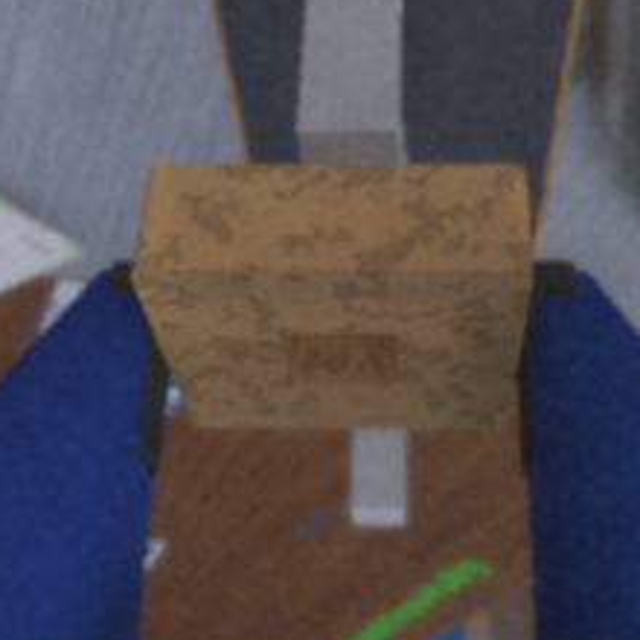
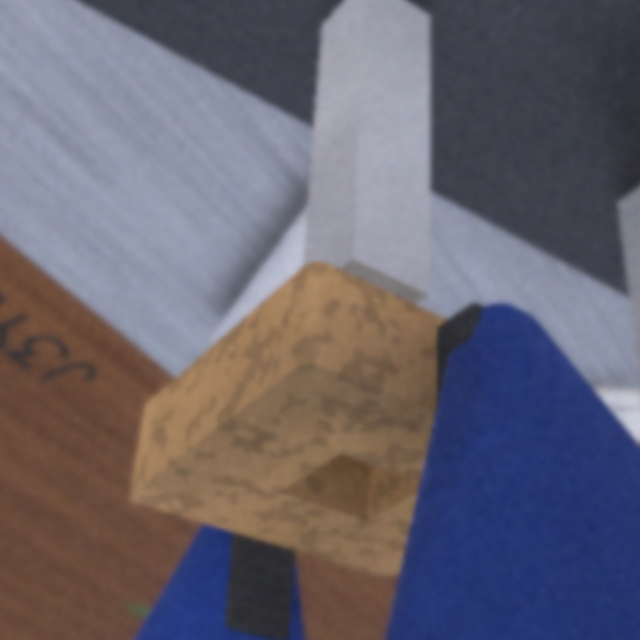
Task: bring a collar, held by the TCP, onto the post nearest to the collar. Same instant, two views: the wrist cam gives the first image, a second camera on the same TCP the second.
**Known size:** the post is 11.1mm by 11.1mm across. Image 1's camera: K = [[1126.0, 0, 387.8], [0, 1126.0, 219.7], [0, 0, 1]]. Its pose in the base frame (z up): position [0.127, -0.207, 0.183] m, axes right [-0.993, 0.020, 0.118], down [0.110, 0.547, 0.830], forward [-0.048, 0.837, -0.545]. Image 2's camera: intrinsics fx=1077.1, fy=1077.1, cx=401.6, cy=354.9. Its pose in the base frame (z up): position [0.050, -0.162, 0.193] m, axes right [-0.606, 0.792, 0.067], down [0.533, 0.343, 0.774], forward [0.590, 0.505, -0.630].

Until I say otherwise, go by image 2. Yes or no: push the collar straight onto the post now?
Yes. It's lined up and straight, so push it straight on.
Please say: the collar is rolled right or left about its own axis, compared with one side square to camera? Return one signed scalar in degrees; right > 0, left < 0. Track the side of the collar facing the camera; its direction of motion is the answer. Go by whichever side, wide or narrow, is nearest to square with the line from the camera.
34
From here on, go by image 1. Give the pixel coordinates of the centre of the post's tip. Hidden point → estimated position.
(349, 161)
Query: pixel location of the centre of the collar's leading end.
(345, 261)
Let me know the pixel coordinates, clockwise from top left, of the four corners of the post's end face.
(296, 131), (397, 131), (398, 189), (305, 189)
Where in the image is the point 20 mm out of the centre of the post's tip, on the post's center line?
(343, 316)
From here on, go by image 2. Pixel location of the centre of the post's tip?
(363, 299)
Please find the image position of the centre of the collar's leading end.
(358, 395)
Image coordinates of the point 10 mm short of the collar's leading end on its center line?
(355, 475)
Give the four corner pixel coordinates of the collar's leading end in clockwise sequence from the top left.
(139, 407), (313, 254), (588, 382), (389, 494)
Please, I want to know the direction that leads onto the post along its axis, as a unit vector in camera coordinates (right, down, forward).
[0.01, -0.84, 0.55]
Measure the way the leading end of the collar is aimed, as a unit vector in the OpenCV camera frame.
[0.01, -0.84, 0.55]
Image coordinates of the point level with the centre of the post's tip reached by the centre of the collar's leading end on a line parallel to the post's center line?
(362, 298)
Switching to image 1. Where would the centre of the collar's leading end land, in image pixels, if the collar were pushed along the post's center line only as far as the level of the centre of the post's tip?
(349, 160)
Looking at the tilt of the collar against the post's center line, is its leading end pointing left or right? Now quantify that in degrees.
0 deg
